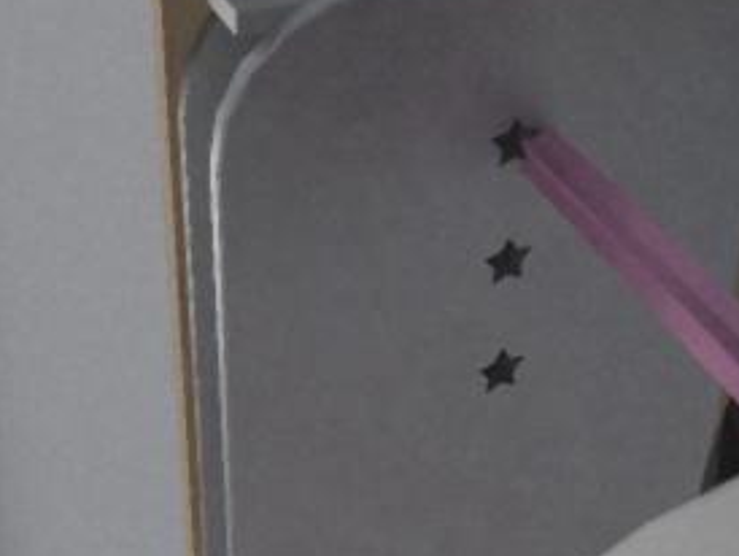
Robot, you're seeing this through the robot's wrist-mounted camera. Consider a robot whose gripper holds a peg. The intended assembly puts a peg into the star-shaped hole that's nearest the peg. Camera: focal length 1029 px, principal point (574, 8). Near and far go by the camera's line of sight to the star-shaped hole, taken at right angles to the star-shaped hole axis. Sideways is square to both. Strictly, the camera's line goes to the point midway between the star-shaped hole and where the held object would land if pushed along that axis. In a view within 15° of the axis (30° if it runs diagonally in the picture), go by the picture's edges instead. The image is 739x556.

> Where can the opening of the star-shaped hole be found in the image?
(515, 142)
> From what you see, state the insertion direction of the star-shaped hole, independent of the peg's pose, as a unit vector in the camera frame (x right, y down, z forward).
[-0.53, -0.31, 0.79]
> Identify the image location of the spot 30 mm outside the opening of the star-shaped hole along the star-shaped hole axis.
(648, 255)
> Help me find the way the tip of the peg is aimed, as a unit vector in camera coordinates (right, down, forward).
[-0.47, -0.32, 0.82]
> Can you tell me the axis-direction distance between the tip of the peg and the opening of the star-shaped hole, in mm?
0
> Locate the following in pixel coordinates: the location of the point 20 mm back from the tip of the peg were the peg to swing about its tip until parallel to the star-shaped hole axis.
(623, 218)
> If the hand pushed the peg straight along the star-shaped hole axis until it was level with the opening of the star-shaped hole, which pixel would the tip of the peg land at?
(538, 147)
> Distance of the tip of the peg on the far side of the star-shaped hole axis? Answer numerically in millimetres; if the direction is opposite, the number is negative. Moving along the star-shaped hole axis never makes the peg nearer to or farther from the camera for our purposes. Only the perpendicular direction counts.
4
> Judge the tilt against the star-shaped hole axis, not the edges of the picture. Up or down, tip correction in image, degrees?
Down 3°
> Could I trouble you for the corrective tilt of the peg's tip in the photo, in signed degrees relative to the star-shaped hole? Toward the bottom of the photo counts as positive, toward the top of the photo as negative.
+3°
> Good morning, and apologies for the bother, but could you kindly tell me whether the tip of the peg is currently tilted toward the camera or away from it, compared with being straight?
Away
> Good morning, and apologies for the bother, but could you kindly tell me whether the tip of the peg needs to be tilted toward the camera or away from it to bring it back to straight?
Toward
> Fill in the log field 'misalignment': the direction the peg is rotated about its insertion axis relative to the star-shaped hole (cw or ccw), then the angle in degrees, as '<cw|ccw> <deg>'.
cw 12
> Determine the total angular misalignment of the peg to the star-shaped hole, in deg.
4
